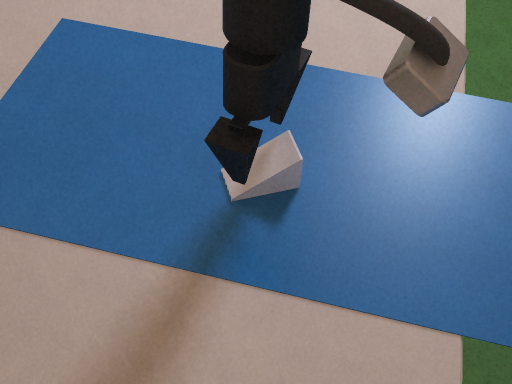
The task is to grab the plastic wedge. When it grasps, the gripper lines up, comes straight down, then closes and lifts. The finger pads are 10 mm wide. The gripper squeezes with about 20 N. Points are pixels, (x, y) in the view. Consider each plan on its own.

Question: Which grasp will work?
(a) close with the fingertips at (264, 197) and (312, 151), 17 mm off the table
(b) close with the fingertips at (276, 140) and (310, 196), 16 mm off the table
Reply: (b)

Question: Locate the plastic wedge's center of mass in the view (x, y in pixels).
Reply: (270, 167)
